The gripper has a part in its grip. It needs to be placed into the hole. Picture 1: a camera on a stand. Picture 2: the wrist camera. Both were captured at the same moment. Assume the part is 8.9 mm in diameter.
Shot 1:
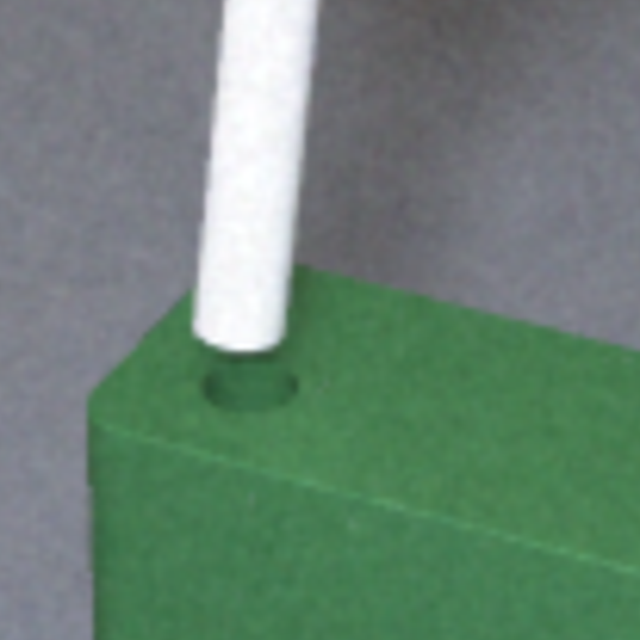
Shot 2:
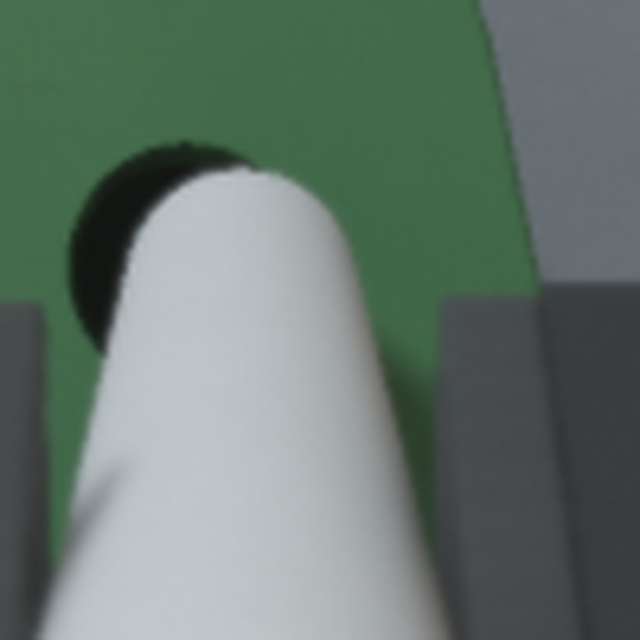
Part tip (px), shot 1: (239, 328)
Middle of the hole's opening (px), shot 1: (250, 386)
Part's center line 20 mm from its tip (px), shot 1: (257, 146)
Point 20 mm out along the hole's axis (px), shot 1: (247, 213)
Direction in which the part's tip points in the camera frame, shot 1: [-0.12, 0.90, 0.42]
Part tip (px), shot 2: (241, 290)
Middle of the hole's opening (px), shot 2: (186, 266)
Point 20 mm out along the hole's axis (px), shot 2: (196, 255)
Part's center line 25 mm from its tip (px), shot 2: (242, 386)
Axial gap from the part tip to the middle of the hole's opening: 5.6 mm
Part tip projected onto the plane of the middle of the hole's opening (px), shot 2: (237, 291)
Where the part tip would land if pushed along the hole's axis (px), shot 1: (239, 375)

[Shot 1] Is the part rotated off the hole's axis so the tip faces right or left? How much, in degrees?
6.0° left

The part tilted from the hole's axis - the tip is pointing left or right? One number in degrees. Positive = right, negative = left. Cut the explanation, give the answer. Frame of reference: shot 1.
-6.0

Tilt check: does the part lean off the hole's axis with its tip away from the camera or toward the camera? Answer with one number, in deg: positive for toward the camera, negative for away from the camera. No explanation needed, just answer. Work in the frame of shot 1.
+4.8

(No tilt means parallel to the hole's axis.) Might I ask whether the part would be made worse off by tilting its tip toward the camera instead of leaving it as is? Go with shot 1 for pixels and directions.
Yes

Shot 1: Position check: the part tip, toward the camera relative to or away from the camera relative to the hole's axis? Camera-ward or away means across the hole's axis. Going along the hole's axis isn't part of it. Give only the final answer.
Away

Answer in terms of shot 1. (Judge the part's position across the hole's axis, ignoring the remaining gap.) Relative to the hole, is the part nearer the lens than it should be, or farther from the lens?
Farther

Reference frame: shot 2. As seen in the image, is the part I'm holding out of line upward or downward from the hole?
downward

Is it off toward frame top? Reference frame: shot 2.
No
